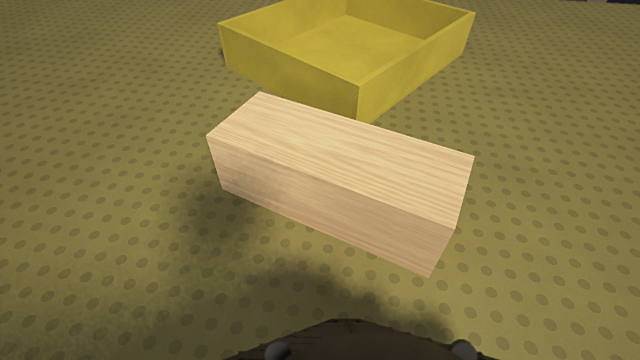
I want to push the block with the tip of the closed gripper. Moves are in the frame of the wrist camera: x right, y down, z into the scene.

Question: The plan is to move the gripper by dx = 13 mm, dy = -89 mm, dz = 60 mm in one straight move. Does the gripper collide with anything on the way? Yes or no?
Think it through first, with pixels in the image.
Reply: Path of the gripper's tip: [345, 330] to [361, 111]
Height above the table: 10 mm to 29 mm
After 39 mm, a finger hits the block at [363, 221].
Answer: Yes
